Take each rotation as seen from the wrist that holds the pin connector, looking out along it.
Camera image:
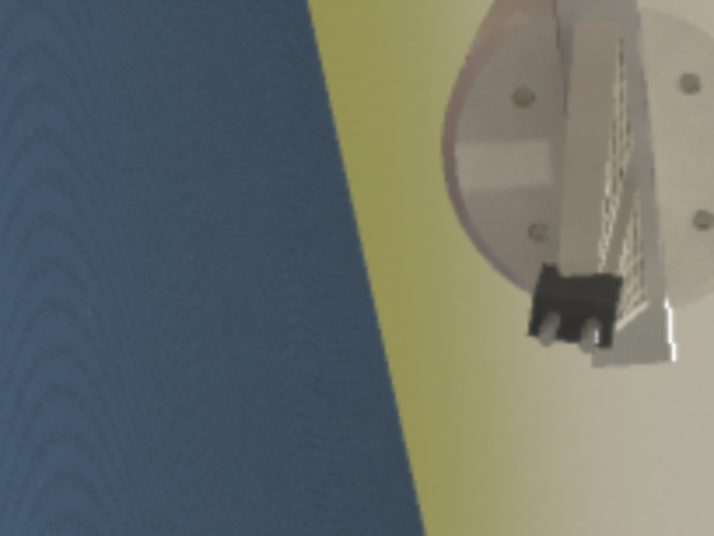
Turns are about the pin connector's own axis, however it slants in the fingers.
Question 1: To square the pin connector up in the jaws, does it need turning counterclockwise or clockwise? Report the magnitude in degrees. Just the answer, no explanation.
Clockwise, 14°

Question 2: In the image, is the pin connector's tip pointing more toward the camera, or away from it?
Toward
